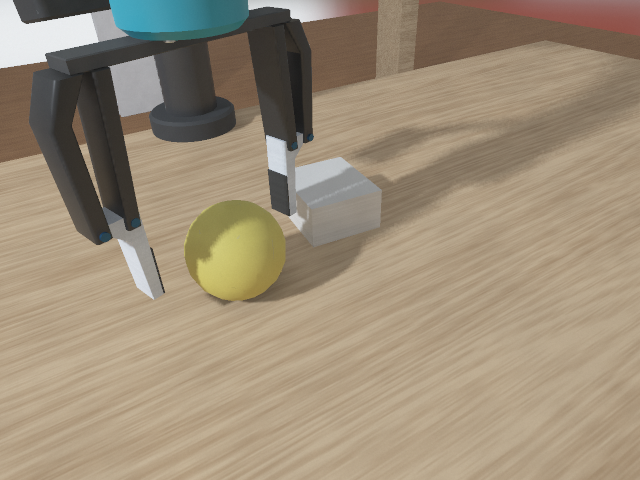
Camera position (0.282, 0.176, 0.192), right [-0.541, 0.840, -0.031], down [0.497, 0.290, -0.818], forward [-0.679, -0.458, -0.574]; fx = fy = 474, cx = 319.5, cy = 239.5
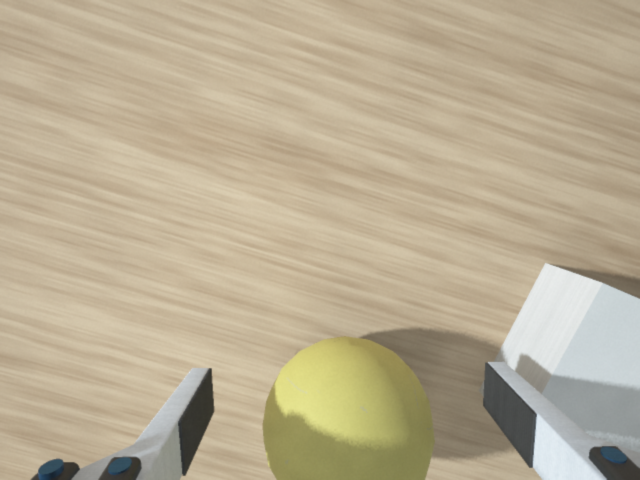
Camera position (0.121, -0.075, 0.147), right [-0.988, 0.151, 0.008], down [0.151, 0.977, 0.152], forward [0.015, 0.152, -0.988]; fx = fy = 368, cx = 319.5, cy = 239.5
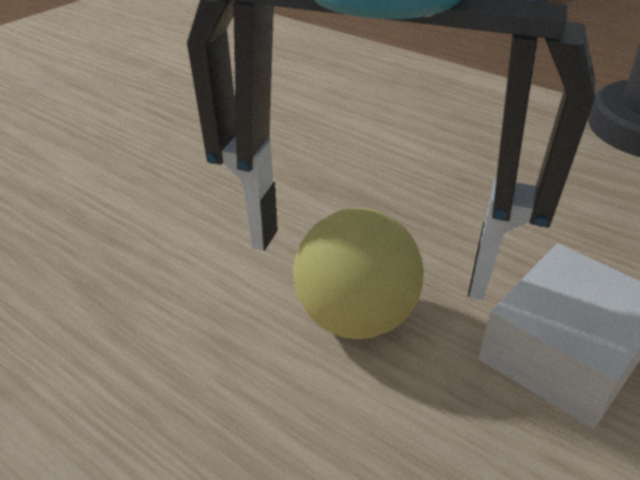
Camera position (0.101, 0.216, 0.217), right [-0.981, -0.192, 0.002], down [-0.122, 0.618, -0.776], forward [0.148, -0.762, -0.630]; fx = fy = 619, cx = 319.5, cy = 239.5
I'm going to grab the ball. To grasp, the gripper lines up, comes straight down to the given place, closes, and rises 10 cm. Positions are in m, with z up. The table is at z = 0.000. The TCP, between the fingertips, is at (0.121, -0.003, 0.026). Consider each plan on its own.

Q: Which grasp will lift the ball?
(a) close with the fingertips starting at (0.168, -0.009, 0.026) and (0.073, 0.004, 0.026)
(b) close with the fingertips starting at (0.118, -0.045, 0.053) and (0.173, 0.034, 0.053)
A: (a)

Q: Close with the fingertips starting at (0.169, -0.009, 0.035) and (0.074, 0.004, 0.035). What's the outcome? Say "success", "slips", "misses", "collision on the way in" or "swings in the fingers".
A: success

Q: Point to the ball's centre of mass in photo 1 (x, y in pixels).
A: (236, 250)

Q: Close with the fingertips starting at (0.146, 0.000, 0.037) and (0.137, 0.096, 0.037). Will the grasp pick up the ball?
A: No

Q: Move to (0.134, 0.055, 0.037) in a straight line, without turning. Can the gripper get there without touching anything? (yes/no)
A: yes

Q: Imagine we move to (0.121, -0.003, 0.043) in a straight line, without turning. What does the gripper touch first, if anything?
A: Nothing

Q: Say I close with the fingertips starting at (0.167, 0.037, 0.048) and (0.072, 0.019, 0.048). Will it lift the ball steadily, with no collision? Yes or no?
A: No

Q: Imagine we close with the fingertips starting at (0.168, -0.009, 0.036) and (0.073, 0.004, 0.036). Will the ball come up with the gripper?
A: Yes

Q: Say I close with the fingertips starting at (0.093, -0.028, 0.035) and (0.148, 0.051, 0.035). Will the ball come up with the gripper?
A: Yes.

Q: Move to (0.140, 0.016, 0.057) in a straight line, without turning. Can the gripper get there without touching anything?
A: Yes
